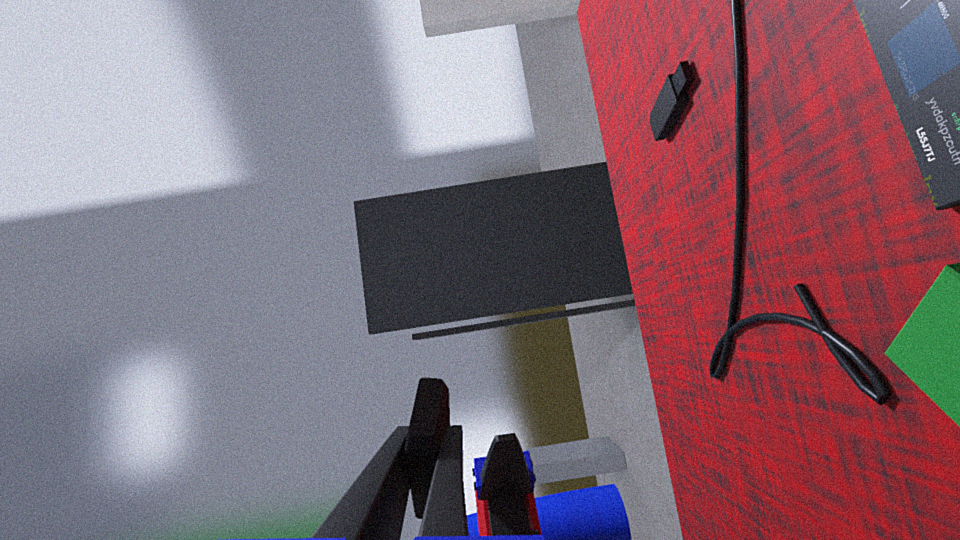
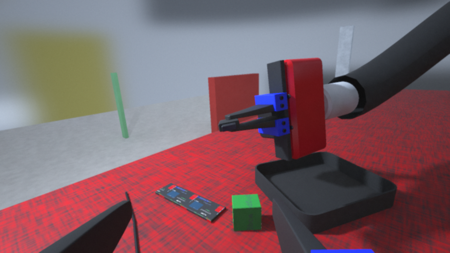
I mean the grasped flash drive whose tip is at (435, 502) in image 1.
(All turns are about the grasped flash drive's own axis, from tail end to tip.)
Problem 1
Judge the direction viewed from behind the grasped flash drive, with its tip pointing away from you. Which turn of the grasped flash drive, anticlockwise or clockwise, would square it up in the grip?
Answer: anticlockwise
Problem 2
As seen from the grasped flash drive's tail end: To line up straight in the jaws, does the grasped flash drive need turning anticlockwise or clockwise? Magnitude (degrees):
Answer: anticlockwise, 4°
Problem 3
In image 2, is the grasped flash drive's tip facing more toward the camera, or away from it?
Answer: toward
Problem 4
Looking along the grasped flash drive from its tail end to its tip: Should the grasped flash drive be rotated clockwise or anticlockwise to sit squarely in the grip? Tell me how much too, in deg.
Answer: anticlockwise, 4°
